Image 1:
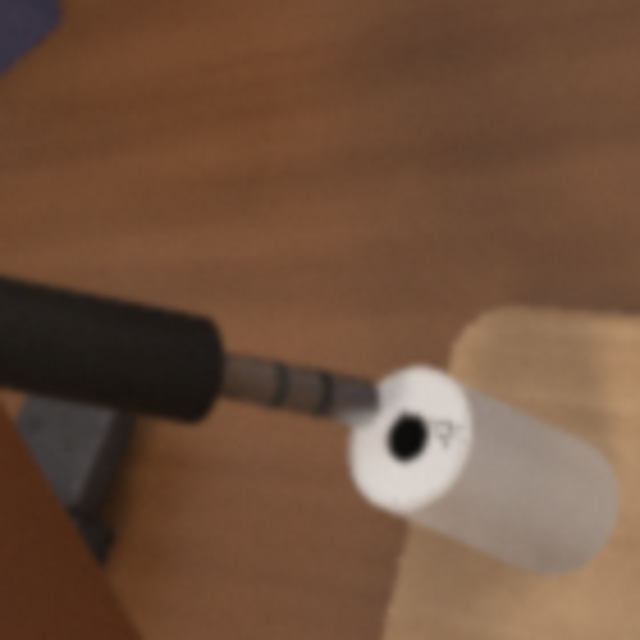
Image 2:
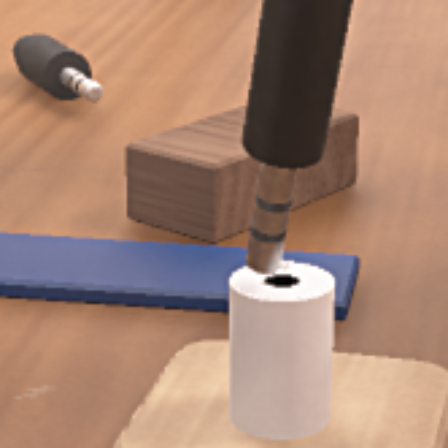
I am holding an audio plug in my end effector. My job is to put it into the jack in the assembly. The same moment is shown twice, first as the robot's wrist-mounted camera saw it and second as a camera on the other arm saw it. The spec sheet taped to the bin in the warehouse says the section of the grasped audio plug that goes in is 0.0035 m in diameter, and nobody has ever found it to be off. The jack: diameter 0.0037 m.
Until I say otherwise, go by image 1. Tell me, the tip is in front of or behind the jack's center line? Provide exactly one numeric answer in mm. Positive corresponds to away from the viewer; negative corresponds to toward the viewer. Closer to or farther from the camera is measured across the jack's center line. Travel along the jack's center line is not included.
2.3
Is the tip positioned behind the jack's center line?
Yes
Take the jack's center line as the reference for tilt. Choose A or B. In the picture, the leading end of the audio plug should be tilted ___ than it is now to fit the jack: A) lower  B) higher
A
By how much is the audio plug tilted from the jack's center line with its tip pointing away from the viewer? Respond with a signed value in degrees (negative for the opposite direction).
-9
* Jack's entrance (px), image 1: (408, 438)
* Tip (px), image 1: (372, 403)
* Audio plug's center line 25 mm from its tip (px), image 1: (52, 342)
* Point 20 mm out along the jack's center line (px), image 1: (197, 340)
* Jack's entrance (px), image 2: (282, 281)
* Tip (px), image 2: (262, 267)
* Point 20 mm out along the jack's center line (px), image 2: (284, 85)
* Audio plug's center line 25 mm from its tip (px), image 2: (301, 40)
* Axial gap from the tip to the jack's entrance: 2.0 mm
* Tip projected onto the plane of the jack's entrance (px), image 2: (262, 286)
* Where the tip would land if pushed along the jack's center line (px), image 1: (392, 413)
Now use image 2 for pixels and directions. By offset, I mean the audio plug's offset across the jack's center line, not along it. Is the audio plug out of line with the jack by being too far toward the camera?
Yes
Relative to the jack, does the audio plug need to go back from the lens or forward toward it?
Back from the lens, 1.6 mm.
